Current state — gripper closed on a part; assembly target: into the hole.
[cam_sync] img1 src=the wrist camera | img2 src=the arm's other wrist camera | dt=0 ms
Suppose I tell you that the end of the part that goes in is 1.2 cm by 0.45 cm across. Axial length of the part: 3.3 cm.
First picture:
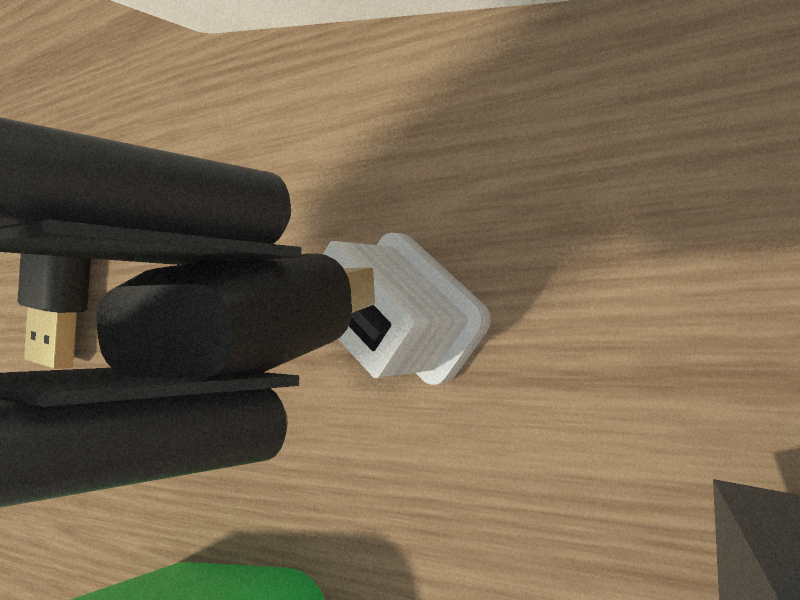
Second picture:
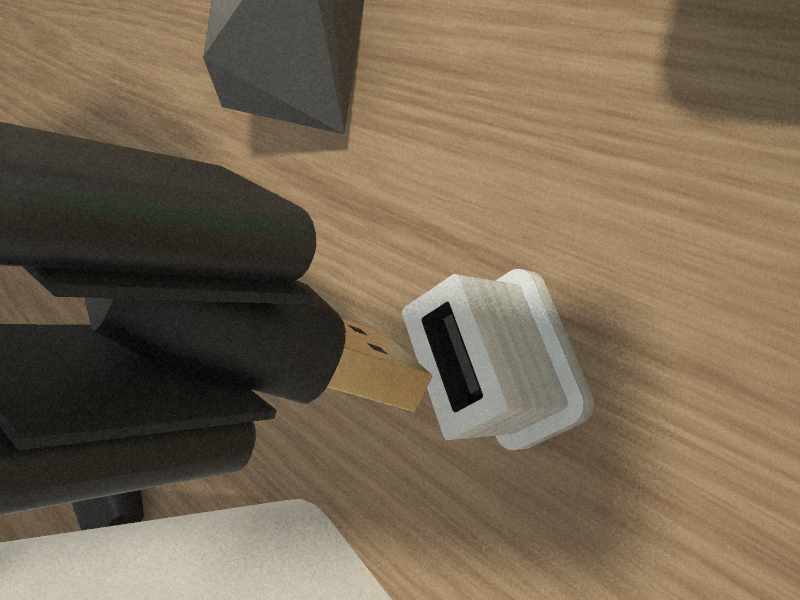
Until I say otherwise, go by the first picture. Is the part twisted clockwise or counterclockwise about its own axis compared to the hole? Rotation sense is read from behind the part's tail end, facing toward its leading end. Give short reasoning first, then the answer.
Across its leading end, its midline runs from (327, 268) to (329, 305)
Matched to the hole, that would run from (338, 272) to (319, 301)
So it's rolled about 39° counterclockwise
Answer: Counterclockwise

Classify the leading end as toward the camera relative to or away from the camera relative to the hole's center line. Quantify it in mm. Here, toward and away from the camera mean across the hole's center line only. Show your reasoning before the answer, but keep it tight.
The first picture: leading end at (328, 287), hole at (353, 308)
The second picture: leading end at (400, 371), hole at (451, 356)
Let g be the gap along the axis, d the offset away from the first picture's camera, and s the offset downward in the first picture
s ≈ -2.6 mm
In the first picture it looks 3.0 mm out along the axis: 0.63 g + 0.77 d + 0.02 s = 3.0
In the second picture it looks 5.6 mm out along the axis: 0.62 g - 0.71 d - 0.33 s = 5.6
Solving: g = 6.3 mm, d = -1.2 mm
Answer: 1.2 mm toward

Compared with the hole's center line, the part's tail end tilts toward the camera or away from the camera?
Toward

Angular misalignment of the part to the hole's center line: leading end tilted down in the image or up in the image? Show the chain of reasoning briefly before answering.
Leading end at (328, 287)
30 mm back along its center line: (184, 325)
If it were straight, that would be at (106, 282)
The difference has a component of 42.0 px down in the image
At about 11.54 px/mm, that's 42.0 / 11.54 = 3.6 mm
Its tail end leans asin(3.6 / 30) = 7° that way, so its leading end points up in the image
Answer: Up

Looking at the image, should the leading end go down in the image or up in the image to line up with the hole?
Down

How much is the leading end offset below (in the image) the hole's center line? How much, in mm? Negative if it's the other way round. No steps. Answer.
-2.6
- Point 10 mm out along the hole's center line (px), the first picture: (299, 308)
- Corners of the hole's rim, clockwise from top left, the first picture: (334, 264), (392, 324), (373, 353), (317, 292)
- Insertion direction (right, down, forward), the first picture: [0.59, 0.00, 0.81]
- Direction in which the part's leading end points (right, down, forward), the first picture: [0.32, -0.12, 0.94]
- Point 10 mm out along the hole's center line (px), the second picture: (392, 354)
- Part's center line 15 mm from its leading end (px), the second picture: (282, 333)
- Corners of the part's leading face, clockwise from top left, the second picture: (386, 333), (434, 375), (415, 413), (369, 366)
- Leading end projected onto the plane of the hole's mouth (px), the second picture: (435, 371)
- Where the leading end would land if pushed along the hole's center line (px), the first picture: (360, 287)
